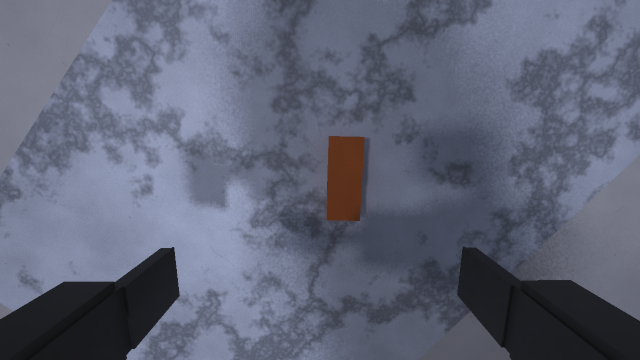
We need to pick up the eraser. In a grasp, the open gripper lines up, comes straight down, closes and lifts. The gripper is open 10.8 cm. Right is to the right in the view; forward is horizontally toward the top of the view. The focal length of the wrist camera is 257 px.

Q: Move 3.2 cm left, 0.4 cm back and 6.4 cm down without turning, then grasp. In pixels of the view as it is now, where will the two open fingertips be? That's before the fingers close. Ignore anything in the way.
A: (181, 222) and (353, 222)

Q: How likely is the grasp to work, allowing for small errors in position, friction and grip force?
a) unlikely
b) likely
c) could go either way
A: a
